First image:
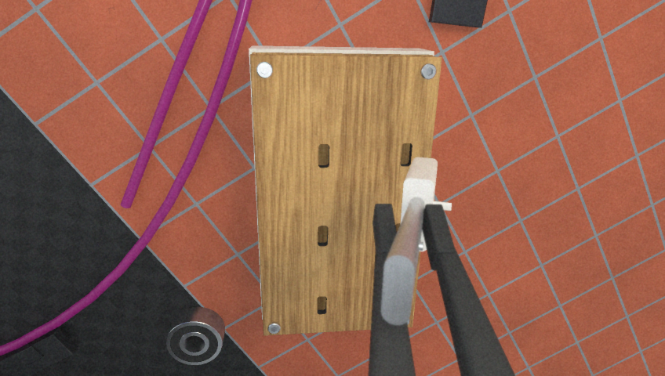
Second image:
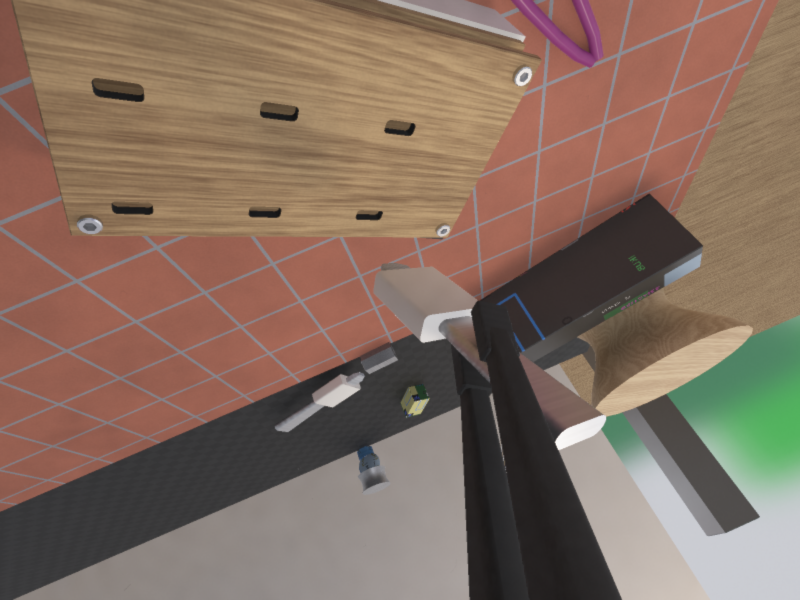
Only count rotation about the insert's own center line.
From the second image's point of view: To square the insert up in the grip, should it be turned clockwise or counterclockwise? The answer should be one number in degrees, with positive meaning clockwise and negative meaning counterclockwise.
0
